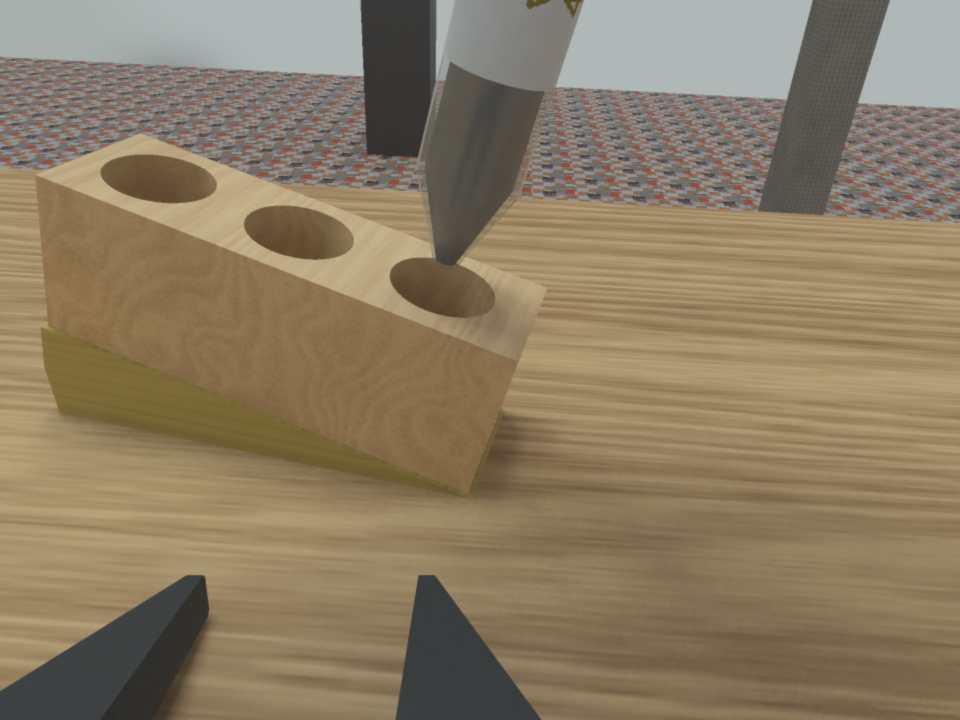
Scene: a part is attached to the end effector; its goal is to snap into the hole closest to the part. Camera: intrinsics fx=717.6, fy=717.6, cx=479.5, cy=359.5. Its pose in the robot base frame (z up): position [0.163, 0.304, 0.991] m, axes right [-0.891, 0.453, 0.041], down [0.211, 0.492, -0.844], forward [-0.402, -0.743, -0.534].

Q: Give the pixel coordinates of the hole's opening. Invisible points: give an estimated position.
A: (443, 286)

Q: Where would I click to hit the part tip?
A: (445, 262)

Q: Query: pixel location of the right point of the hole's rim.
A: (495, 301)

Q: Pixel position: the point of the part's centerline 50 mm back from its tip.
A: (504, 51)

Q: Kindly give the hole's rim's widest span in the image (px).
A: 109 px

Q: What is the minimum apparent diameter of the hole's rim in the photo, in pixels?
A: 54 px

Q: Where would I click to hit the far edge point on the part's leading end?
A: (446, 257)

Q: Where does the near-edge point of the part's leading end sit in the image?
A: (443, 268)

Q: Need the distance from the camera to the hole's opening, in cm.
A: 17.8 cm

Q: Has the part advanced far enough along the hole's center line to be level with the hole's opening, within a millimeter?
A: No

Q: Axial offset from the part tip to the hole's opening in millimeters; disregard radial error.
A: 6.2 mm

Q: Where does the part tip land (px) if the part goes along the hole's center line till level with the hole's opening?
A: (438, 284)

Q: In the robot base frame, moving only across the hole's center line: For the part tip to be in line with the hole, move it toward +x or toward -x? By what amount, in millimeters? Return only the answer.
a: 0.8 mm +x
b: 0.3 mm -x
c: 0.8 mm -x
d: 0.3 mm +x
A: c

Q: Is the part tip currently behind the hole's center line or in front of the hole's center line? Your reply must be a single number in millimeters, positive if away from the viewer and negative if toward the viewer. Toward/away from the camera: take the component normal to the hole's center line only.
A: 0.2

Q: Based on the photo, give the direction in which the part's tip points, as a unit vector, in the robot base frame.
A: [0.18, -0.16, -0.97]

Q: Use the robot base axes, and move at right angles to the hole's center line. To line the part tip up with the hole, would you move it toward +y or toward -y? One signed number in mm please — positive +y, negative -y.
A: 0.8

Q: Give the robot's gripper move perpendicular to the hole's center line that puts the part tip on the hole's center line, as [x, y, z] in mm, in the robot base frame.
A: [-0.8, 0.8, -0.3]
